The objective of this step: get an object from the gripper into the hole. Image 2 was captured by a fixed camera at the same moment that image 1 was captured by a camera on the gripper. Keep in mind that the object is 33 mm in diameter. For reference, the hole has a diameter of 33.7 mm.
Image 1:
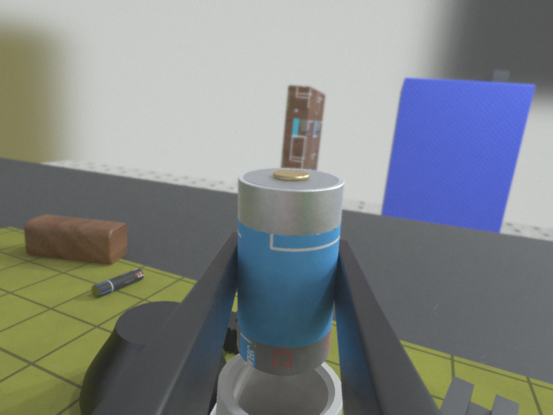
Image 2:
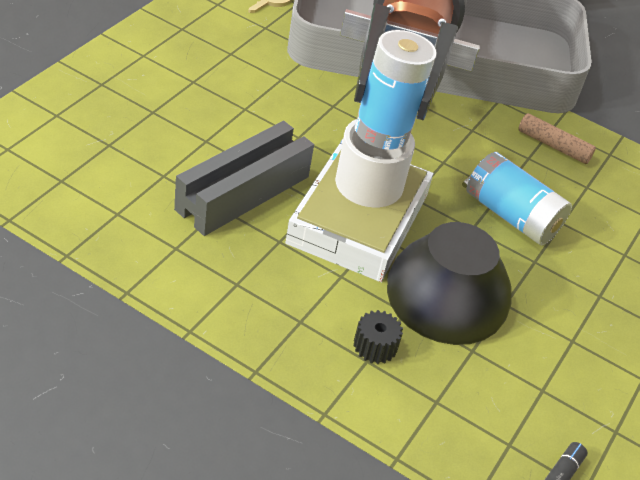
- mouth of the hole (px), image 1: (280, 382)
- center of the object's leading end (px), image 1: (283, 343)
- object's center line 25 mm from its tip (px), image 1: (286, 281)
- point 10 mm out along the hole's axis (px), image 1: (283, 356)
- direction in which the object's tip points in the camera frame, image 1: [-0.03, 0.96, 0.29]
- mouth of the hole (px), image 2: (379, 138)
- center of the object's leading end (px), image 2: (381, 132)
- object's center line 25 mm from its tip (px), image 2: (392, 98)
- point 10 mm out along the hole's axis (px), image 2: (382, 126)
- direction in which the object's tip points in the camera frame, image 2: [-0.20, 0.71, 0.67]
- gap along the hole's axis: 10.7 mm
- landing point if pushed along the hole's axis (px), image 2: (378, 145)
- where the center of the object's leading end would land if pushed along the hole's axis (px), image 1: (280, 369)
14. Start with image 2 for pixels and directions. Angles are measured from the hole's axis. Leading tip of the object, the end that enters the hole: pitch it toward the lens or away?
Away
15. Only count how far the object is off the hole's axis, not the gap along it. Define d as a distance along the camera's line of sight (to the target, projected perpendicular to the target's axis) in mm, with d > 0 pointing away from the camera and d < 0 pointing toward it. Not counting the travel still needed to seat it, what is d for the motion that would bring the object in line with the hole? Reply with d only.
6.7
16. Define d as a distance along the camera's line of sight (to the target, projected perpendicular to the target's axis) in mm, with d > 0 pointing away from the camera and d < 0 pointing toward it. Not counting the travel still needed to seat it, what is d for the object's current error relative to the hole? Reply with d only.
-6.7
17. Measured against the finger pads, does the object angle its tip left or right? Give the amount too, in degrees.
1 deg left
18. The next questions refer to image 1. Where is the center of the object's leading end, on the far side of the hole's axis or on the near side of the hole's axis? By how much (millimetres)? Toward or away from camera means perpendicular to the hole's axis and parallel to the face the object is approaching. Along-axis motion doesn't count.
6.6 mm to the far side
